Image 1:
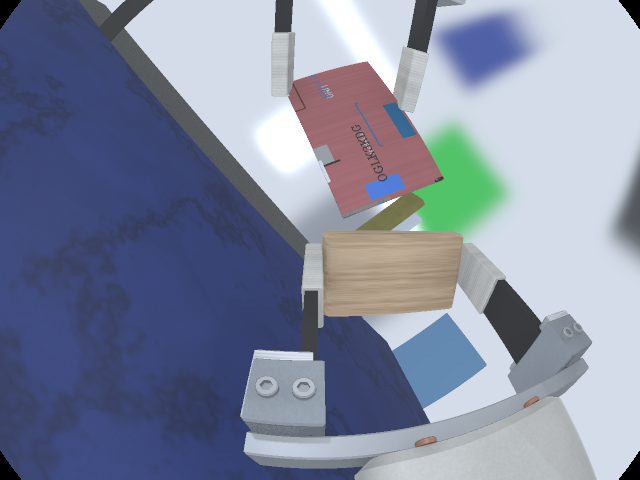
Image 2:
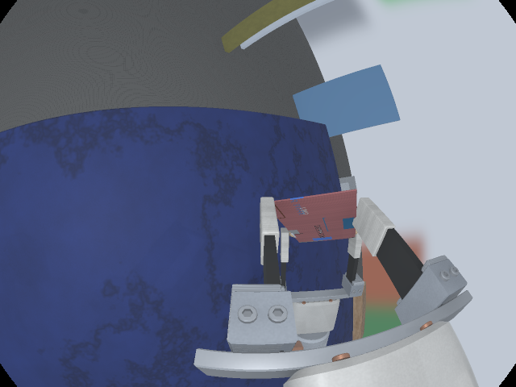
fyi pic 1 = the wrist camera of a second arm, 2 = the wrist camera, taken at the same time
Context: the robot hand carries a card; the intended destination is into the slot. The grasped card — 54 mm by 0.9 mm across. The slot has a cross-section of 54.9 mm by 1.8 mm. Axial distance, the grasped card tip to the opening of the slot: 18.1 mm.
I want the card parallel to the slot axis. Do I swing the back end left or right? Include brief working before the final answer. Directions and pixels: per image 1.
Leading end at [397, 197]
50 mm back along its center line: [352, 112]
If it were straight, that would be at [395, 93]
The difference has a component of 45.7 px left
At about 2.02 px/mm, that's 45.7 / 2.02 = 22.6 mm
Its back end leans asin(22.6 / 50) = 27° that way, so its leading end points right
=> Right
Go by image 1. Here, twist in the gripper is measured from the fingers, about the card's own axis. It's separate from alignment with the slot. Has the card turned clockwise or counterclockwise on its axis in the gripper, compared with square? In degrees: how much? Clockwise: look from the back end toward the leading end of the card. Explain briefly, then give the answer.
Across its leading end, its midline runs from [346, 217] to [441, 180]
Square in the fingers, that would run from [346, 216] to [439, 182]
So it's rolled about 6° clockwise
=> Clockwise, 6°
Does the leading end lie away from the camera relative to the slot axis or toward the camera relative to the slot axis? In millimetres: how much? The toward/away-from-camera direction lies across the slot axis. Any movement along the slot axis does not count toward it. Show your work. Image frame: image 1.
Image 1: leading end at [397, 197], slot at [393, 233]
Image 2: leading end at [326, 240], slot at [323, 231]
Let g be the gap along the axis, d the offset away from image 1's camera, and s the offset to the right in image 1
s ≈ 1.3 mm
In image 1 it looks 16.5 mm out along the axis: 0.98 g + 0.18 d = 16.5
In image 2 it looks 7.8 mm across the axis (down is positive): -0.96 d + 0.27 s = 7.8
Solving: g = 18.3 mm, d = -7.8 mm
=> Toward, 7.8 mm
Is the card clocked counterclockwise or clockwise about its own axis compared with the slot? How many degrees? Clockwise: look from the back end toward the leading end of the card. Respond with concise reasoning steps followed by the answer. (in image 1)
Across its leading end, its midline runs from [346, 217] to [441, 180]
Matched to the slot, that would run from [346, 217] to [441, 180]
So it's rolled about 0°
=> 0°
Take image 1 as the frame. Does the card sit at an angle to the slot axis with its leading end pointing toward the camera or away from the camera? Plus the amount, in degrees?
Toward, 13°
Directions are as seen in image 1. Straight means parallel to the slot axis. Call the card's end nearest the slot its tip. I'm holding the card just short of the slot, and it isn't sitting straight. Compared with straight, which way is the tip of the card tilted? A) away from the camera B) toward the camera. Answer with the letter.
B
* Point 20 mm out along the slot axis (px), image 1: [395, 193]
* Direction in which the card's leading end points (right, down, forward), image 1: [0.37, 0.92, -0.14]
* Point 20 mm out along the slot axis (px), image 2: [328, 231]
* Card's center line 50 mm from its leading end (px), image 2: [318, 220]
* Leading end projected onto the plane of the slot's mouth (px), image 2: [322, 239]
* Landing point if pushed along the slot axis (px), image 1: [395, 236]
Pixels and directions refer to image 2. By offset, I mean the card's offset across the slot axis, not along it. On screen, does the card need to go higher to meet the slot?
Yes
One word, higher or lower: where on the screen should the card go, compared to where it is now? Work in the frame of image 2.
higher
